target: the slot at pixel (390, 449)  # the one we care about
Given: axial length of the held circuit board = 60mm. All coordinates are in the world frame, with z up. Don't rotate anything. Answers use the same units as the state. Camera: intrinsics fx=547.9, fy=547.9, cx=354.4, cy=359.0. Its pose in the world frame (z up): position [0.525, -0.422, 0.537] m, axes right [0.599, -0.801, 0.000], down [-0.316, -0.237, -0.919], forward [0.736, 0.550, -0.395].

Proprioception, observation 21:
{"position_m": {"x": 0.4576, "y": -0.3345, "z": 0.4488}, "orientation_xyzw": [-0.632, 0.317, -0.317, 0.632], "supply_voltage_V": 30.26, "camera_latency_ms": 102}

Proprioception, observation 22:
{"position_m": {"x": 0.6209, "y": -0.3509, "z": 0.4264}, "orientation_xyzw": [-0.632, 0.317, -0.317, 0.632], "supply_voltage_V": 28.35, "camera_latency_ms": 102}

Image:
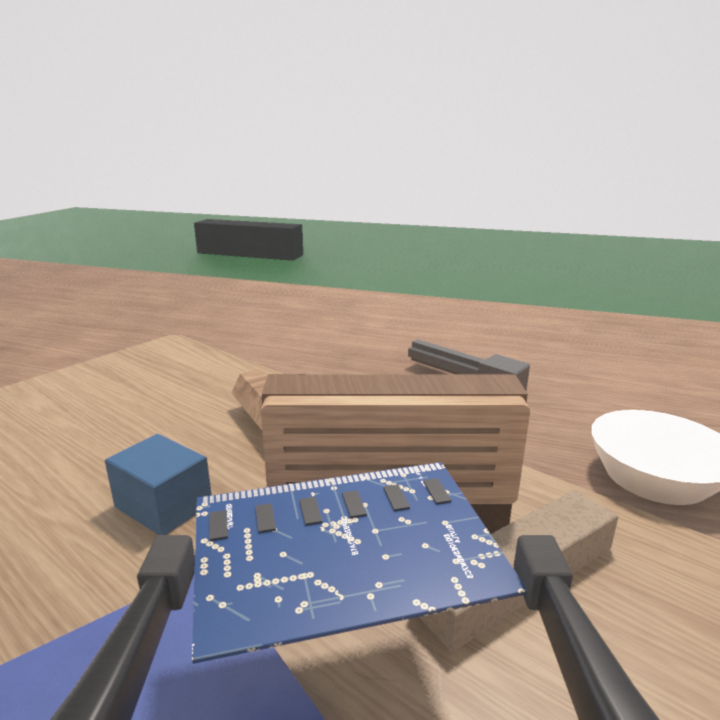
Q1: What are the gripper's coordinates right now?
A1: {"x": 0.6209, "y": -0.3509, "z": 0.4264}
